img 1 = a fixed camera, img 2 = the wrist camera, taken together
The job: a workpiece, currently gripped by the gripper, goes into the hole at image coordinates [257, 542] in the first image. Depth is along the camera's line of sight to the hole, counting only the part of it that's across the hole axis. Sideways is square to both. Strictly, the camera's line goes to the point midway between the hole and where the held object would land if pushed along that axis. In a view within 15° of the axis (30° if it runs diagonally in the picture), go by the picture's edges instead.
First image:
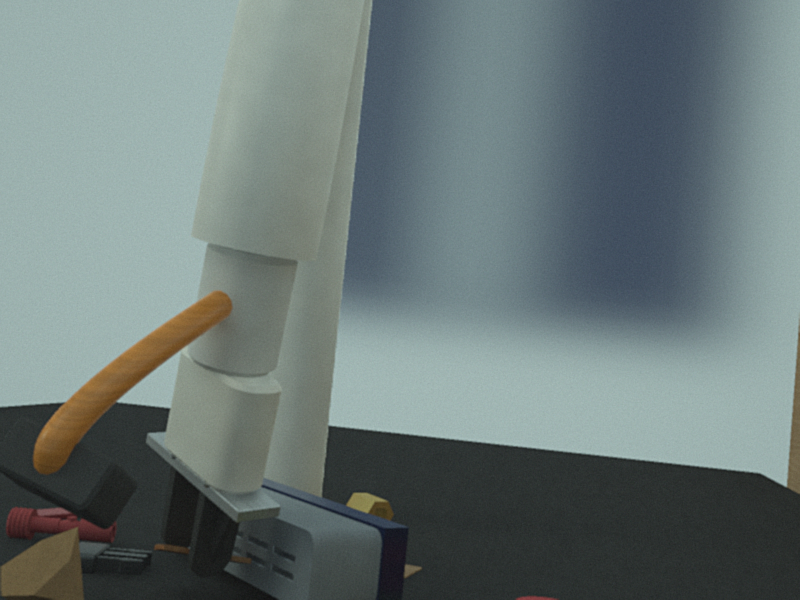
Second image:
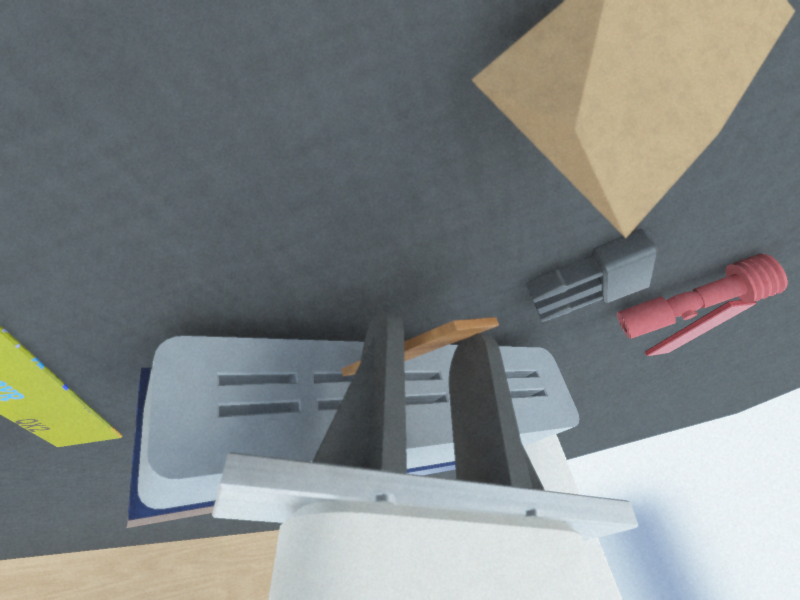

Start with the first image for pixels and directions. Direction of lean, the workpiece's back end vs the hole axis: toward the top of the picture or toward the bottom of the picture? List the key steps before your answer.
Tip at (245, 561)
30 mm back along its center line: (189, 551)
If it were straight, that would be at (191, 563)
The difference has a component of 12.0 px toward the top of the picture
At about 2.05 px/mm, that's 12.0 / 2.05 = 5.9 mm
Its back end leans asin(5.9 / 30) = 11° that way, so its tip points toward the bottom of the picture
=> Up
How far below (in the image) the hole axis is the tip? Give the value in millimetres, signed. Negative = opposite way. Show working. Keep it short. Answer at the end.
Tip at (245, 561), hole at (257, 542)
Gap along the axis ≈ 2.4 mm
Pushed straight in, it lands at (249, 560)
Its miss has a component of 17.9 px toward the bottom of the picture
Scale that way ≈ 1.99 px/mm
Offset = 17.9 / 1.99 = 9.0 mm
=> +9.0
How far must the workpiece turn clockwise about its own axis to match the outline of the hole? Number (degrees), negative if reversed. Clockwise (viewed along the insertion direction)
+12
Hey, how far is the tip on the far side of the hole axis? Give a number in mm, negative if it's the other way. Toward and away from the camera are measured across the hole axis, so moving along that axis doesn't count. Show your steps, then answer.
The first image: tip at (245, 561), hole at (257, 542)
The second image: tip at (366, 368), hole at (351, 402)
Let g be the gap along the axis, d the offset away from the first image's camera, and s the offset downward in the first image
s ≈ 9.0 mm
In the first image it looks 6.2 mm out along the axis: 0.88 g + 0.47 d = 6.2
In the second image it looks 10.8 mm out along the axis: 0.53 g + 0.8 d + 0.28 s = 10.8
Solving: g = 2.3 mm, d = 8.8 mm
=> +8.8
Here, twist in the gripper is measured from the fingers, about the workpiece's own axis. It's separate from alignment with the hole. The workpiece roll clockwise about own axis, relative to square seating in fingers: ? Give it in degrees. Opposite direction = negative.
-26
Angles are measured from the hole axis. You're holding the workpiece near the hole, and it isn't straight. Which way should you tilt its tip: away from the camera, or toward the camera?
away
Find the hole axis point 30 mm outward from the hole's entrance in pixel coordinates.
(203, 544)
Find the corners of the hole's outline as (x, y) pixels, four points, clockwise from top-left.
(248, 535), (267, 544), (267, 550), (247, 540)
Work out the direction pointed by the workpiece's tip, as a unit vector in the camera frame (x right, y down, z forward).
[0.90, 0.25, 0.37]
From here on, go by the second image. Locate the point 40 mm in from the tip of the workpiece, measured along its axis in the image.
(461, 329)
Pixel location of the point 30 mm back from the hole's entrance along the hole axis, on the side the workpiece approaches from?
(398, 363)
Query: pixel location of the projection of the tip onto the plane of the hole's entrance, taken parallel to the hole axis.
(363, 371)
